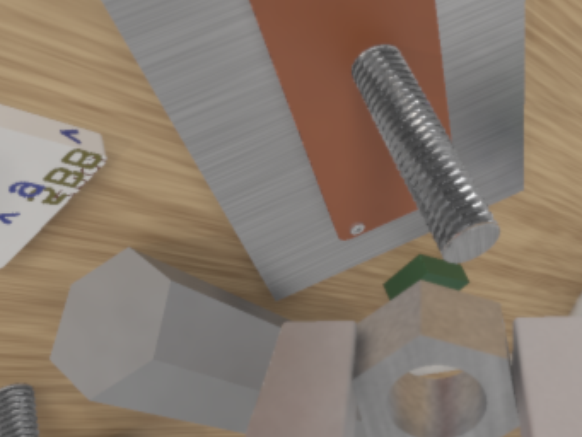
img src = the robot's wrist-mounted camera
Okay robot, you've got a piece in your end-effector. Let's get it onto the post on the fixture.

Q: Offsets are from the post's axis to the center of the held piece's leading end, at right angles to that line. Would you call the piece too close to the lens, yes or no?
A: Yes

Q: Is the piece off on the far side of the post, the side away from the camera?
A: No

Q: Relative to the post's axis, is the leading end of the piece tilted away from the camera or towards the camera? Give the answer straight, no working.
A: Away

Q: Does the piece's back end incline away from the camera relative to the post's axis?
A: No

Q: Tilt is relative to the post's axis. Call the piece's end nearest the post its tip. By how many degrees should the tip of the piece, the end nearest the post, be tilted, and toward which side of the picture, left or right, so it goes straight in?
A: 15° to the left

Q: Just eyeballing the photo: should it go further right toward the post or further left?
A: It should go further right.

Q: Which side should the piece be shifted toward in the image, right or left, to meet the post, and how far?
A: Right, 11.9 mm

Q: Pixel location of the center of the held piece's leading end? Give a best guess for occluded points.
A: x=435, y=343

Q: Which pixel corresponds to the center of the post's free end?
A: x=472, y=245

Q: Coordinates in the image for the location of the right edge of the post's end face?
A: x=501, y=230

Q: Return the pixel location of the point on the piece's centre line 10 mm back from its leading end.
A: x=436, y=402

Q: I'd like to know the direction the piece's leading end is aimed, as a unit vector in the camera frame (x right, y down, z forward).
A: [0.00, -0.40, 0.92]

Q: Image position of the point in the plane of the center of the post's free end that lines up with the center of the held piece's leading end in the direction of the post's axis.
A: x=375, y=212
